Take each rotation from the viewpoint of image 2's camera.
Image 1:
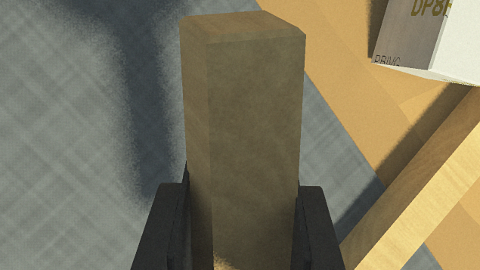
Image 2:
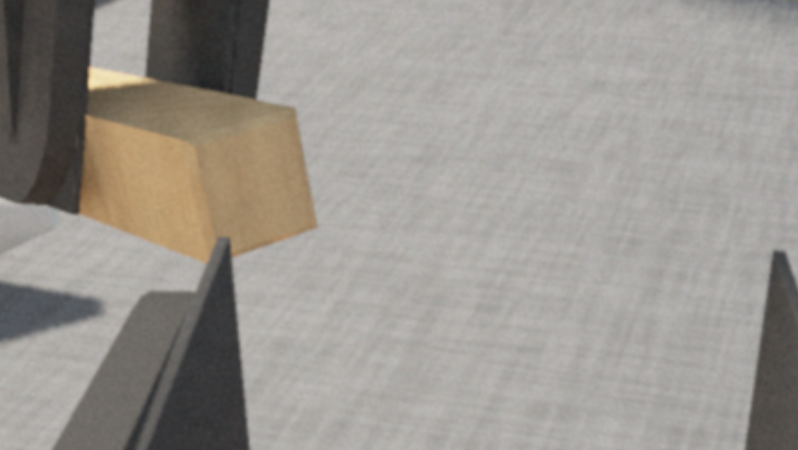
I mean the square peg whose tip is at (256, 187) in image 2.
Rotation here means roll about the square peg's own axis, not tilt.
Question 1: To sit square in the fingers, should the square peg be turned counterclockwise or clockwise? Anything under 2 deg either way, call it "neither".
Clockwise

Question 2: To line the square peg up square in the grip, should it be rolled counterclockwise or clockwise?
Clockwise
